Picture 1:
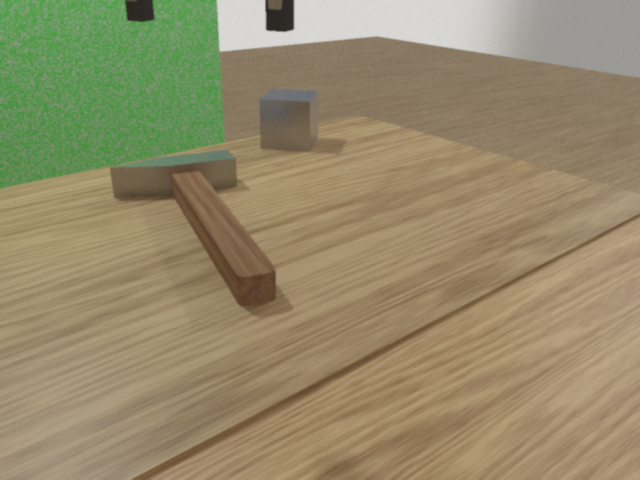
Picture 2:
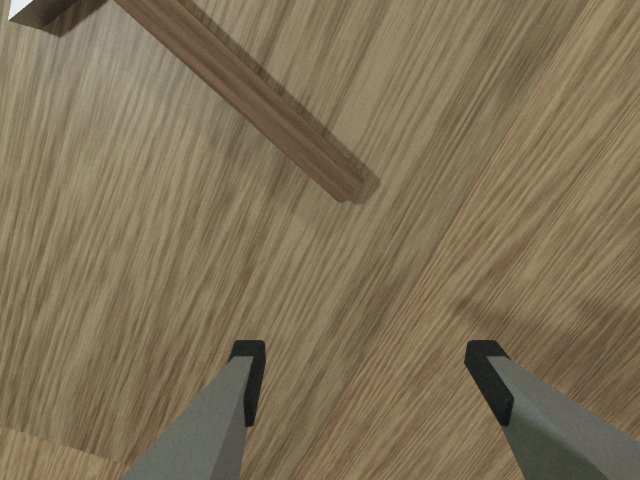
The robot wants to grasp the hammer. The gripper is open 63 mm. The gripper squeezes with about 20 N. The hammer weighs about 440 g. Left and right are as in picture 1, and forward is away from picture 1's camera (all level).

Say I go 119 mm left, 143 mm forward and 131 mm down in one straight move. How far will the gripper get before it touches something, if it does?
All the way
